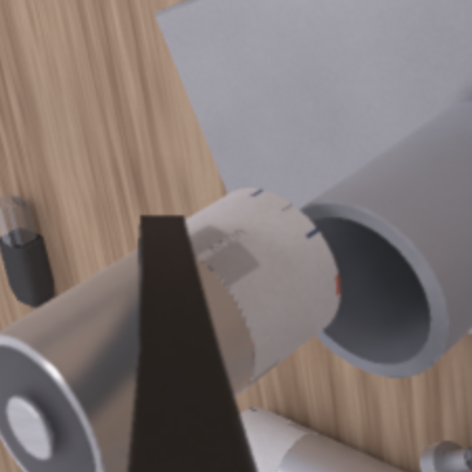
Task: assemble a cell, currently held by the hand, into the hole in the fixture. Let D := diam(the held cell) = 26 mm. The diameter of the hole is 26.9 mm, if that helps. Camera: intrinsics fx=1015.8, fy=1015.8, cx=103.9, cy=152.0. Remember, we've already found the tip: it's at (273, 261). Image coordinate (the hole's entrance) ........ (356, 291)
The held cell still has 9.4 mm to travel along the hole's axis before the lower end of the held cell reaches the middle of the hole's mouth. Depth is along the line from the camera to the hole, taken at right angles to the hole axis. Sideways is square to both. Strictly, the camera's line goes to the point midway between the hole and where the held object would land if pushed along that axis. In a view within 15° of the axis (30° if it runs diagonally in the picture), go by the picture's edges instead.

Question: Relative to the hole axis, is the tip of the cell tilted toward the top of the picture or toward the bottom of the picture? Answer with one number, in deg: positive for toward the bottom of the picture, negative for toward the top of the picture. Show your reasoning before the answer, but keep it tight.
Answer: Tip at (273, 261)
50 mm back along its center line: (35, 424)
If it were straight, that would be at (35, 431)
The difference has a component of 5.4 px toward the top of the picture
At about 7.66 px/mm, that's 5.4 / 7.66 = 0.7 mm
Its tail end leans asin(0.7 / 50) = 1° that way, so its tip points toward the bottom of the picture
Answer: 1
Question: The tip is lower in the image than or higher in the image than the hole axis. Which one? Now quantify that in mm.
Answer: 11.7 mm higher
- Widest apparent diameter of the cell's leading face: 164 px
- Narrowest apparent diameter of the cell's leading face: 105 px
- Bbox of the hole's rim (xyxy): [290, 216, 430, 364]
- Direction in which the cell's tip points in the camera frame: [0.73, -0.37, 0.58]
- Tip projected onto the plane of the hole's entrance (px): (309, 235)
